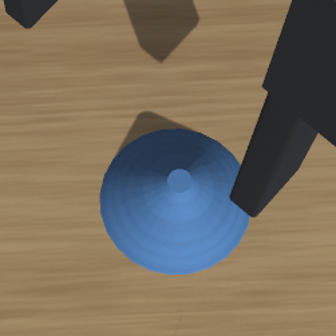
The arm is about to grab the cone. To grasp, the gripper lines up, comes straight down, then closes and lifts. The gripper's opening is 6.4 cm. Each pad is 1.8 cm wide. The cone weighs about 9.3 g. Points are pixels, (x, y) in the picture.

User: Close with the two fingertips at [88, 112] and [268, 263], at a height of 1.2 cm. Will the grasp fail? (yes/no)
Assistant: yes
